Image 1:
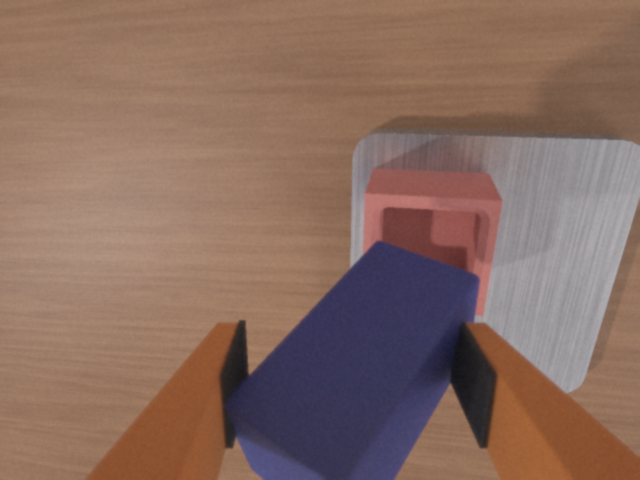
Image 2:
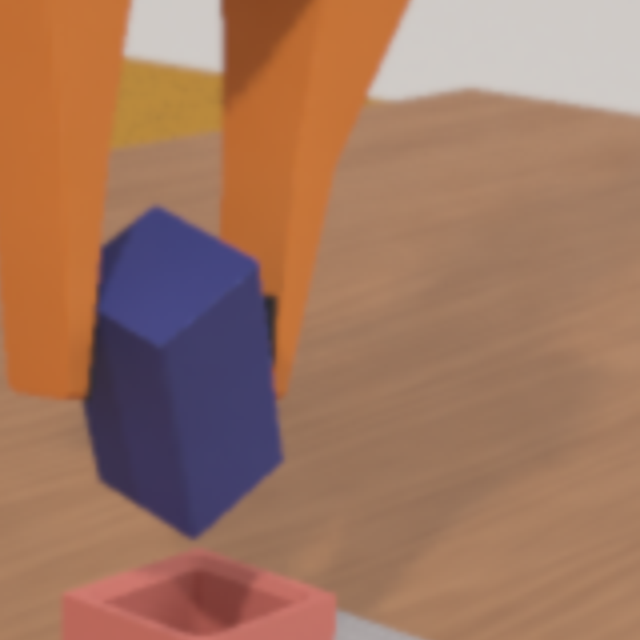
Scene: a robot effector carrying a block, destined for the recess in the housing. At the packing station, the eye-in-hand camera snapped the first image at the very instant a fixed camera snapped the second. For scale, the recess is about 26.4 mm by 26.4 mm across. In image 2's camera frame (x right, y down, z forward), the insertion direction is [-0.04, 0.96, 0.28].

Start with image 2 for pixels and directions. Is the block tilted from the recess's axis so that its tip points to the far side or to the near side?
far side
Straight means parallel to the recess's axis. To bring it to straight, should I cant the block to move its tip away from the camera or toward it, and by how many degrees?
Tip toward the camera, 30°
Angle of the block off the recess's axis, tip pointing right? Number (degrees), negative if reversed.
7
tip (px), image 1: (423, 295)
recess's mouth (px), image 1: (426, 257)
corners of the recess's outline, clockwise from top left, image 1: (379, 209), (483, 215), (470, 302), (375, 293)
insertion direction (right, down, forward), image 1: [0.20, -0.41, 0.89]
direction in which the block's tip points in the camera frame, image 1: [0.60, -0.56, 0.58]
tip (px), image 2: (191, 469)
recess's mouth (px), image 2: (200, 594)
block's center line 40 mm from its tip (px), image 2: (163, 307)
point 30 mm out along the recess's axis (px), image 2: (203, 434)
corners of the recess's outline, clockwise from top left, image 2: (95, 593), (199, 558), (304, 594), (201, 633)
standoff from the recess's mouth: 23.4 mm
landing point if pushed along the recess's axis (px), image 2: (188, 593)
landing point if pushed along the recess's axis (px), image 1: (422, 250)
